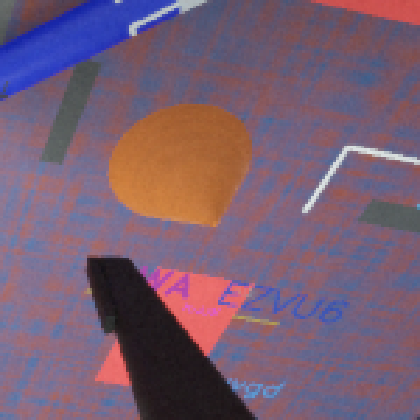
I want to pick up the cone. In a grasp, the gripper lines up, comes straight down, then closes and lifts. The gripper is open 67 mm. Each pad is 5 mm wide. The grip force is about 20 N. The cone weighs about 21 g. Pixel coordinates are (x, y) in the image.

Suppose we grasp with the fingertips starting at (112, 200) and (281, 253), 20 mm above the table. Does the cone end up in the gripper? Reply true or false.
false
